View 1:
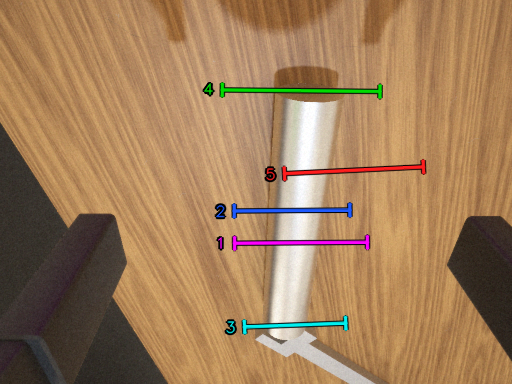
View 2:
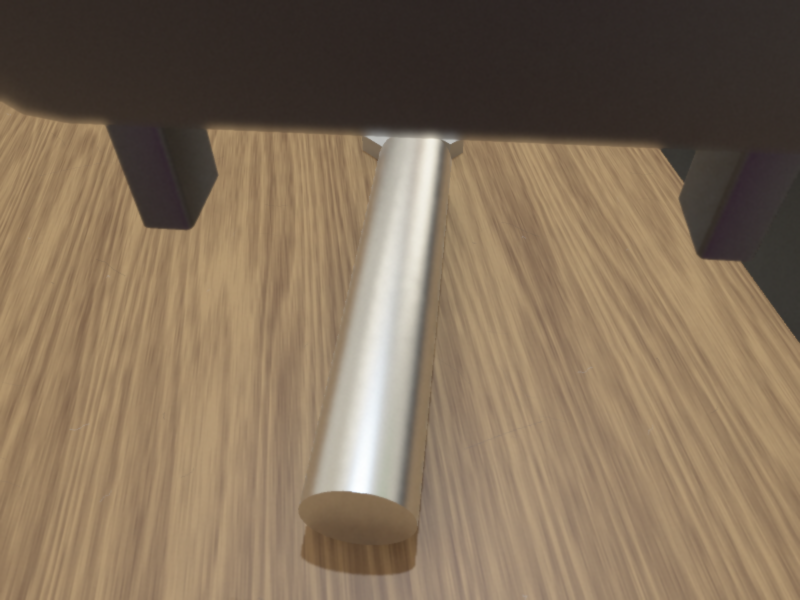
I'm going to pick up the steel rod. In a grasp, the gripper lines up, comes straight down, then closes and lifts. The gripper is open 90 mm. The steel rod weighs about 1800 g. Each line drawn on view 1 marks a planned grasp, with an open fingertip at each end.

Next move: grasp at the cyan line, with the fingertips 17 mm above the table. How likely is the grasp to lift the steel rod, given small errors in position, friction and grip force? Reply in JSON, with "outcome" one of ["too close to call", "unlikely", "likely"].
{"outcome": "unlikely"}

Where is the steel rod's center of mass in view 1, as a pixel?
[294, 230]
